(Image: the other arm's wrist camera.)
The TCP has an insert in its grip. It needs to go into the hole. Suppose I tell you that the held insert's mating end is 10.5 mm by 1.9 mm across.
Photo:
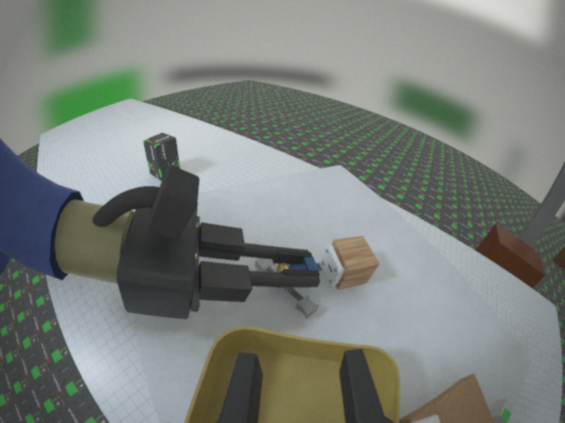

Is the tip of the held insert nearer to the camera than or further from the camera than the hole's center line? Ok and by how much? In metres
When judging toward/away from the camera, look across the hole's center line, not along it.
Hard to tell from this view: somewhere between 0.012 m nearer and 0.000 m. I'd look again from closer, or from another side.
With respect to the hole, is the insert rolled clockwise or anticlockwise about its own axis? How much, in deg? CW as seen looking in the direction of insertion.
Can't tell exactly from this view: somewhere between 41 deg clockwise and 7 deg anticlockwise. I'd look again from closer, or from another side.
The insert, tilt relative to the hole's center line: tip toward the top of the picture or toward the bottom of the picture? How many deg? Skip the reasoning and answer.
2 deg down
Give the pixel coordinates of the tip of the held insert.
(320, 267)
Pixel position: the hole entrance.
(330, 268)
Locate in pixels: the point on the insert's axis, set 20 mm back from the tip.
(303, 269)
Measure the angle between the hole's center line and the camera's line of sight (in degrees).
66
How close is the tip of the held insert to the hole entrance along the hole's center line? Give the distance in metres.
0.012 m
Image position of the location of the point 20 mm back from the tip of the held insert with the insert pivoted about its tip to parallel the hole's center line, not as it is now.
(302, 269)
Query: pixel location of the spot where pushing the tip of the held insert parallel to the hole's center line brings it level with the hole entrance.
(330, 265)
